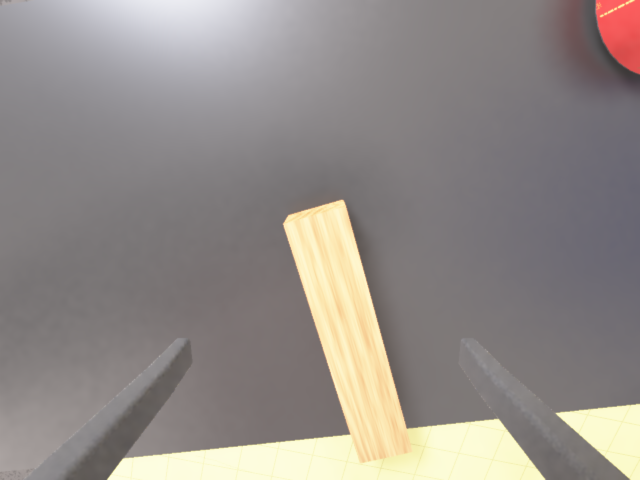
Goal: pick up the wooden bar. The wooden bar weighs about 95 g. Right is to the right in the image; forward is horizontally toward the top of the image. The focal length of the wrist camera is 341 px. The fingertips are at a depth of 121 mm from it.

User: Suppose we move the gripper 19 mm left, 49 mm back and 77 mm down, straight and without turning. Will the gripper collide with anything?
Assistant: Yes

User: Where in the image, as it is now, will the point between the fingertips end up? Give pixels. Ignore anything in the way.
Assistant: (293, 352)

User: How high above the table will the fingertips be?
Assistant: 22 mm
